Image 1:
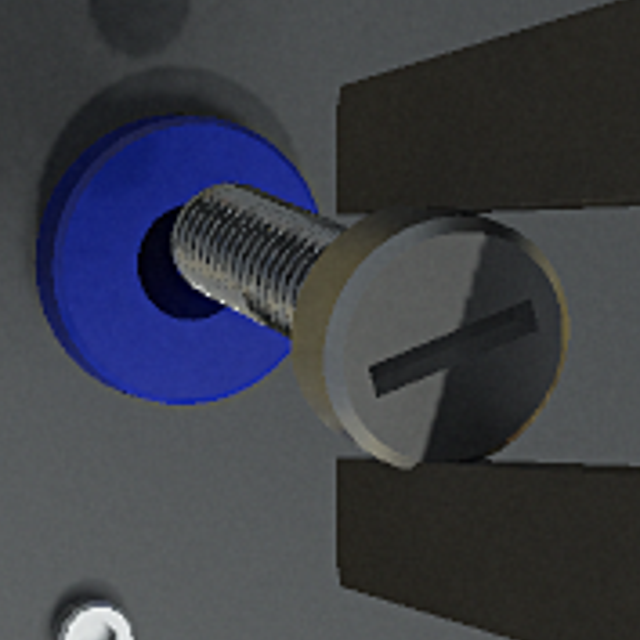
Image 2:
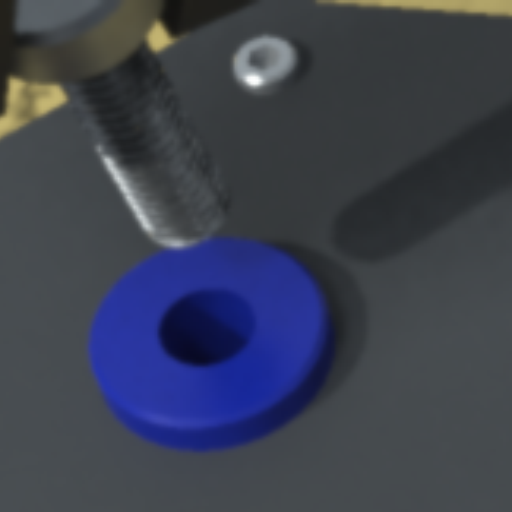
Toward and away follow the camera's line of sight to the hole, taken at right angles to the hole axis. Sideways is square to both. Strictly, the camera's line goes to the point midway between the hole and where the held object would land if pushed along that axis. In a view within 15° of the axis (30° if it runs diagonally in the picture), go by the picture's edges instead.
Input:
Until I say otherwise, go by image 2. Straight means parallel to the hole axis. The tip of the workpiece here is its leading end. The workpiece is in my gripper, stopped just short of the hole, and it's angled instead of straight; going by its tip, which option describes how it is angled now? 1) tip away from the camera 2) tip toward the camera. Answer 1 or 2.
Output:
1
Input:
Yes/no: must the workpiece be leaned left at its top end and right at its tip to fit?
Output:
no
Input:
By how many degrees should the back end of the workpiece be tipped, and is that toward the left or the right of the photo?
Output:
7°, toward the right.
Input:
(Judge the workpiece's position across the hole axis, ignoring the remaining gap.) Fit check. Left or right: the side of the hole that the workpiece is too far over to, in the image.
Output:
Right
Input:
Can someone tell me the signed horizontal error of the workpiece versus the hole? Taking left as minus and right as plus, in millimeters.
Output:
+1.3 mm
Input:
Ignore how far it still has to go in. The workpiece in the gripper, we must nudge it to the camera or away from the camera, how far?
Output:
To the camera, 2.5 mm.
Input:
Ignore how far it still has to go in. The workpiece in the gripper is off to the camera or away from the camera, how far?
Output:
Away from the camera, 2.5 mm.
